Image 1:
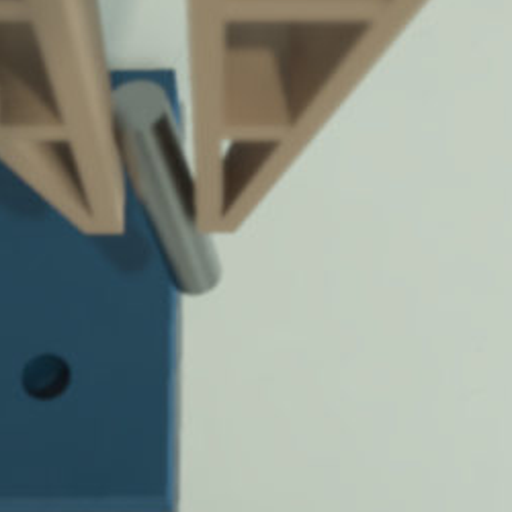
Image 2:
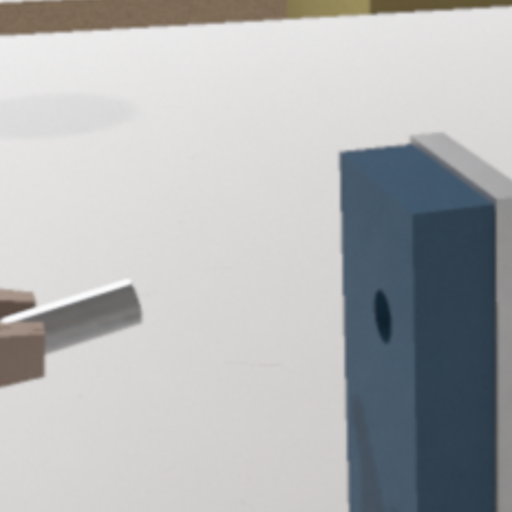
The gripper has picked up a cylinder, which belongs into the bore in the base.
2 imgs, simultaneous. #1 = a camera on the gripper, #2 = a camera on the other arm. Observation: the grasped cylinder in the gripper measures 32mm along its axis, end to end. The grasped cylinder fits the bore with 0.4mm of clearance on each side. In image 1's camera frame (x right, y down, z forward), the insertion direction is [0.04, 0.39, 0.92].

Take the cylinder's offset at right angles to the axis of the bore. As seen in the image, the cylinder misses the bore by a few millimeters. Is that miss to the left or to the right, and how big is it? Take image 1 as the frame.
To the right, 23.8 mm
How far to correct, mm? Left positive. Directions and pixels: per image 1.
23.8 mm
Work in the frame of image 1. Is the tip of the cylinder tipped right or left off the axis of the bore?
right
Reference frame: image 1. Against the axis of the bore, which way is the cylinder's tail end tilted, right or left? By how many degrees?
5 deg left
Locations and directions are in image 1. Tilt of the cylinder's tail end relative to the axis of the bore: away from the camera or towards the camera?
away
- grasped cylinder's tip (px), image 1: (196, 273)
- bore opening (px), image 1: (46, 376)
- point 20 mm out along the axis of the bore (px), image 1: (19, 324)
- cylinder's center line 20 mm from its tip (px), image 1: (160, 175)
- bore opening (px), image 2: (382, 316)
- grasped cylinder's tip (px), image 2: (133, 302)
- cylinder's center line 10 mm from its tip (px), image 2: (68, 322)
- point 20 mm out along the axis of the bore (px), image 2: (240, 336)
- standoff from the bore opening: 29.8 mm
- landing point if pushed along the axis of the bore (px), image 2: (330, 276)
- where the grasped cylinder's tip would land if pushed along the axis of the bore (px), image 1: (208, 359)
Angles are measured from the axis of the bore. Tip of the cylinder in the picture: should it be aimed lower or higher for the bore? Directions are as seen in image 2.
lower
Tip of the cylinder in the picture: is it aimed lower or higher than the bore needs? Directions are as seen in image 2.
higher
